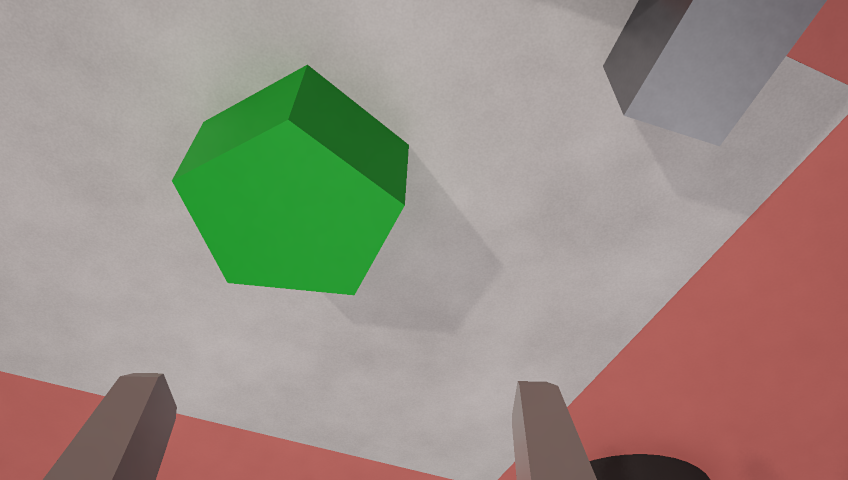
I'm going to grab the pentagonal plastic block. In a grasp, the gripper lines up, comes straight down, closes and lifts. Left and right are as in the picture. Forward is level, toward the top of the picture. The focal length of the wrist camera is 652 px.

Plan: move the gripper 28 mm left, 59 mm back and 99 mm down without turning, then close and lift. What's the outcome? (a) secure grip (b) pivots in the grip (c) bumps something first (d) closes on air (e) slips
a
